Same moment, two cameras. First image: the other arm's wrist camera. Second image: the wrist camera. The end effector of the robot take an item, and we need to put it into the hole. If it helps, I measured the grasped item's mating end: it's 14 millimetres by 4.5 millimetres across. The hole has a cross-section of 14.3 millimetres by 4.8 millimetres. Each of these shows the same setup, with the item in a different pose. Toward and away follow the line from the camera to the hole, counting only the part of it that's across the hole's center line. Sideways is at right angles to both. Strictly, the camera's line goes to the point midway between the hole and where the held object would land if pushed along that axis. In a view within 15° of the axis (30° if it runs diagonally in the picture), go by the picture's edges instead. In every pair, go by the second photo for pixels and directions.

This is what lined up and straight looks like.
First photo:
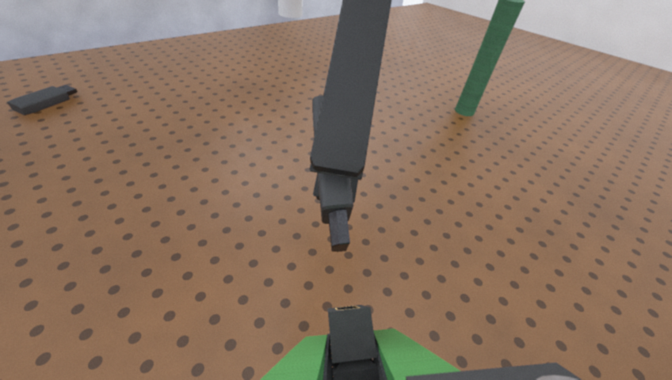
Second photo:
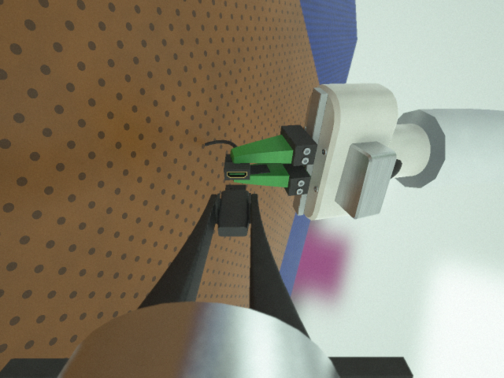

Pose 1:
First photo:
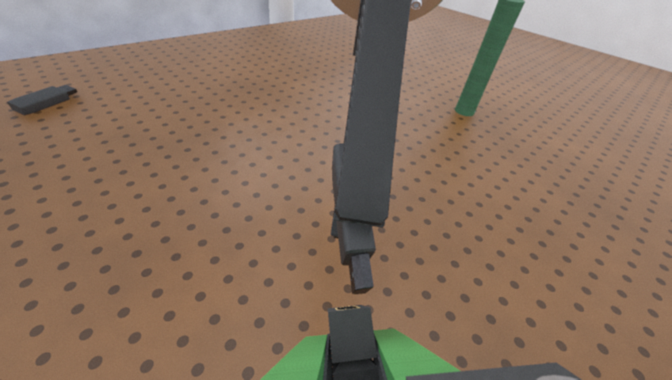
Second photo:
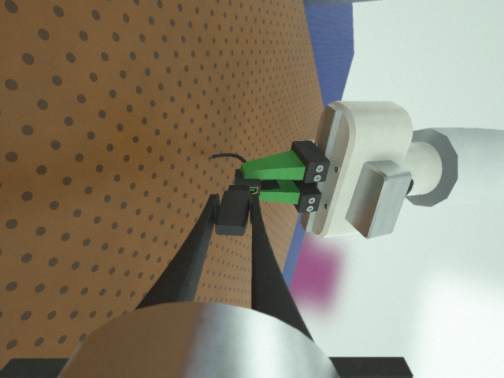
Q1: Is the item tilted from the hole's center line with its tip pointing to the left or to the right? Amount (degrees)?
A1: 6° right
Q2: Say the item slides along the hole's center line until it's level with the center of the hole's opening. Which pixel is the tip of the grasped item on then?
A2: [239, 184]

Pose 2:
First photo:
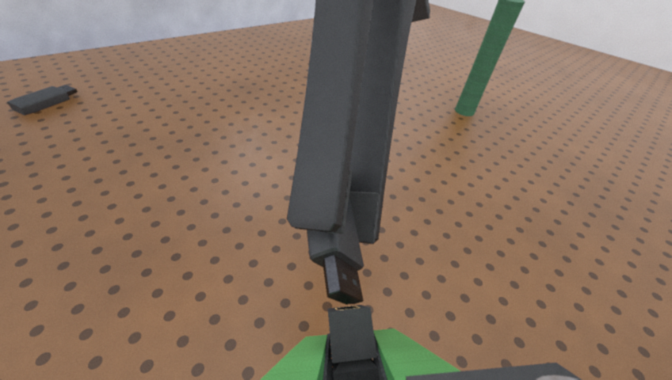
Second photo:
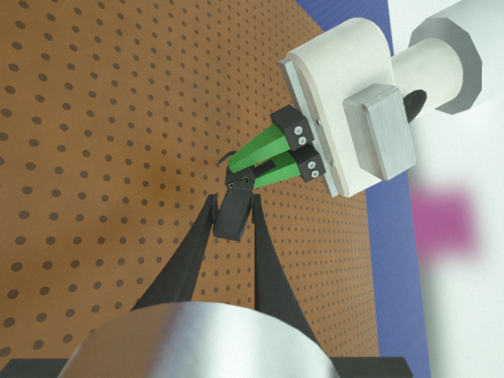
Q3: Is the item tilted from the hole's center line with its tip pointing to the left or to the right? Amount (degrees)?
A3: 13° right
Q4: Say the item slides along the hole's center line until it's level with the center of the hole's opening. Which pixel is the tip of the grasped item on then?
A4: [244, 182]

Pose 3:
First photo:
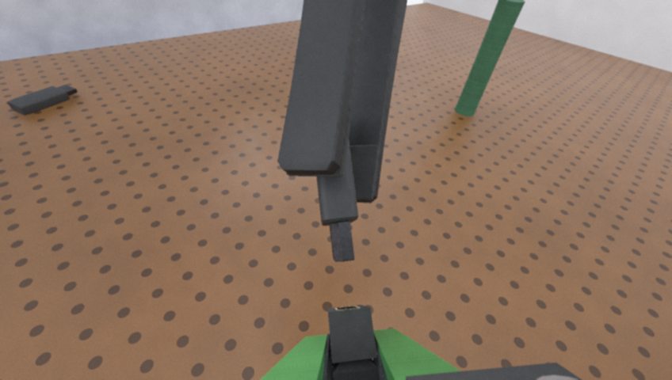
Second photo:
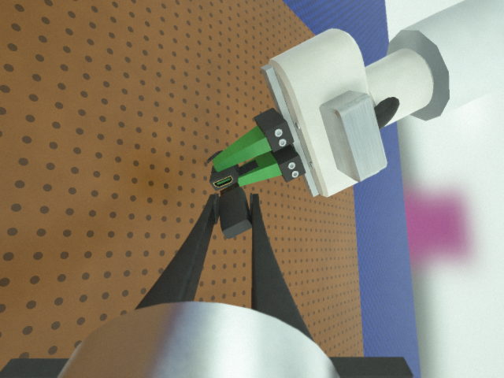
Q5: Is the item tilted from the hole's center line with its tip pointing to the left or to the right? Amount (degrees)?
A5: 9° left
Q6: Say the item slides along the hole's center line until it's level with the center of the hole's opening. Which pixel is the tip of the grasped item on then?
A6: [231, 179]

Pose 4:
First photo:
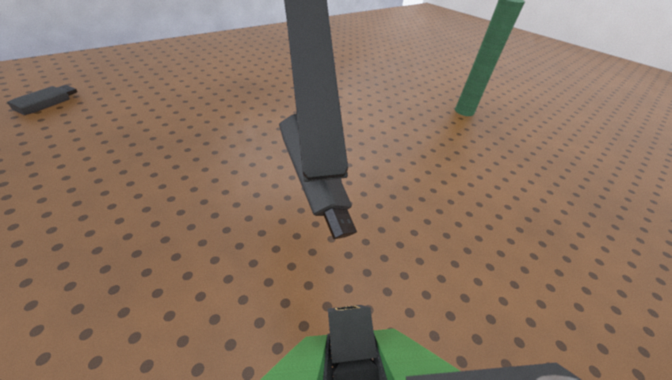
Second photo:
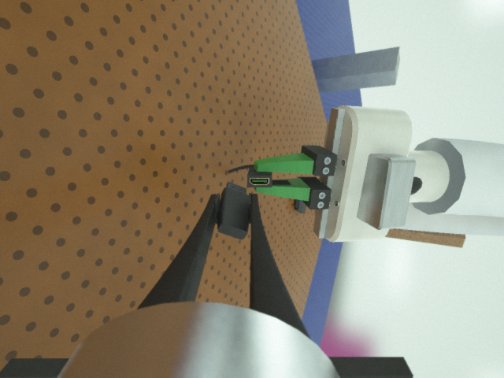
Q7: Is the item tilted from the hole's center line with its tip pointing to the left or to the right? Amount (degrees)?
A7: 7° left
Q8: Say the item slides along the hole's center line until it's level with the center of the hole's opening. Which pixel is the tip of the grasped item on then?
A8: [239, 177]

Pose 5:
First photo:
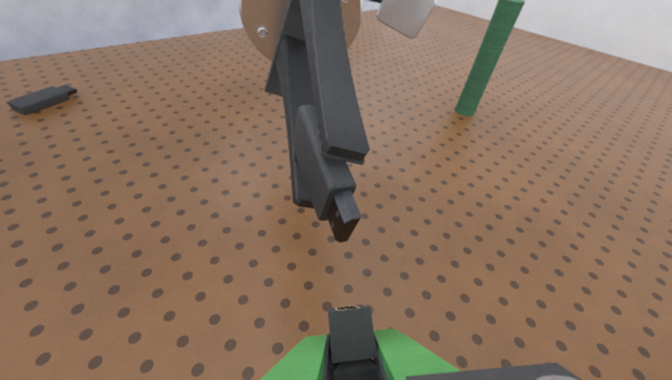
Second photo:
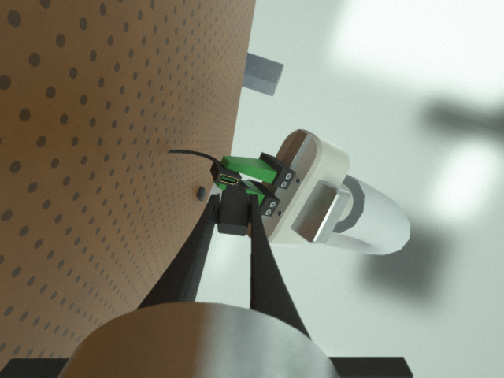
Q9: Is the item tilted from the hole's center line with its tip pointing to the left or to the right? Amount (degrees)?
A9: 18° right
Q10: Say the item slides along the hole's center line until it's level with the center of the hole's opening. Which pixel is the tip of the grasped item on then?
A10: [229, 176]
